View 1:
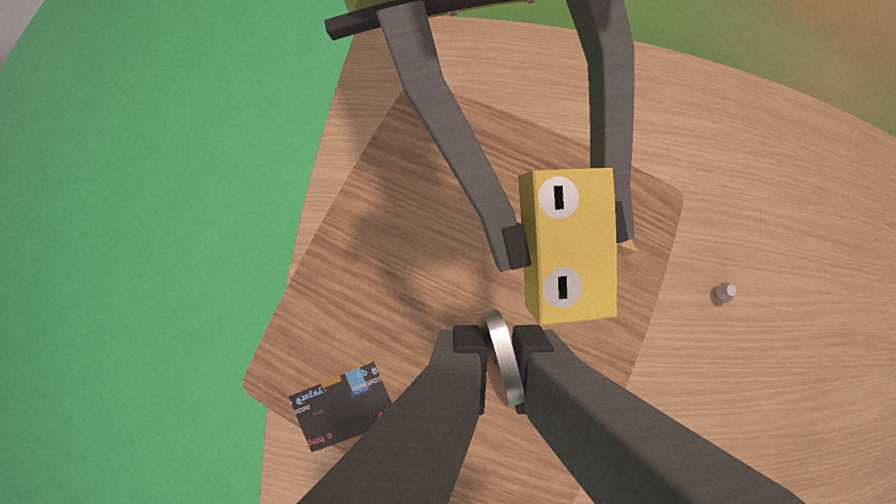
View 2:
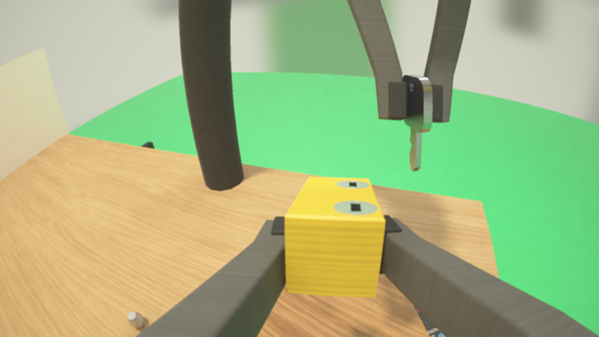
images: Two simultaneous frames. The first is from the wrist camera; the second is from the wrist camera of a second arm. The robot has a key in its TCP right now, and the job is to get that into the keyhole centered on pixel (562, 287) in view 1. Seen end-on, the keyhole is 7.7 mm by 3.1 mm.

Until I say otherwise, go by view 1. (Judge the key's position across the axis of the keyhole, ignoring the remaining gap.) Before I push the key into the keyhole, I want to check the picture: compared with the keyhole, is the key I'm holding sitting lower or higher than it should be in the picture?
lower
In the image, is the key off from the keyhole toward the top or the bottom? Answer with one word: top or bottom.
bottom
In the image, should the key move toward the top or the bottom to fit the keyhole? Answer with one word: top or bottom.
top
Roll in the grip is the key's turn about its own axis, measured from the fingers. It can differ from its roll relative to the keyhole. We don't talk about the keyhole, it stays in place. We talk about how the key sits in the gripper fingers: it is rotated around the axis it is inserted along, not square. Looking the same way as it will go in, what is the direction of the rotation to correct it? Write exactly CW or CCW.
CW
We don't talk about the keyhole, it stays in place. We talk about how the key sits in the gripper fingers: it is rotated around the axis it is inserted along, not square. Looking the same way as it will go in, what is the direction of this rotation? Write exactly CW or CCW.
CCW
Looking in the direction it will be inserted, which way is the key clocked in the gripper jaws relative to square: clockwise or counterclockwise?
Counterclockwise
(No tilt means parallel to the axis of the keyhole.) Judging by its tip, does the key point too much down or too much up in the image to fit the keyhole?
down
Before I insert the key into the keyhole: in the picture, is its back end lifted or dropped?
Lifted
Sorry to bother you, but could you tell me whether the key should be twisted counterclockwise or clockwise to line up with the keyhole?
Clockwise
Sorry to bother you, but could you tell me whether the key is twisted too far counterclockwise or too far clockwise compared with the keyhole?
Counterclockwise
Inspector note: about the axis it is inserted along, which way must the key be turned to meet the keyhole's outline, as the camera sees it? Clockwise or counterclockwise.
clockwise
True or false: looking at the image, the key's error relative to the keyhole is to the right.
False
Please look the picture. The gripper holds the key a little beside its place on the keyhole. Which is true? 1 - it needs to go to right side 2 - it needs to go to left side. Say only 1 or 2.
1
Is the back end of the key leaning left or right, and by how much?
Right, 3.7°
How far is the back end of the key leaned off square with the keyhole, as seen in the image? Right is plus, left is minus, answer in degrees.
3.7°
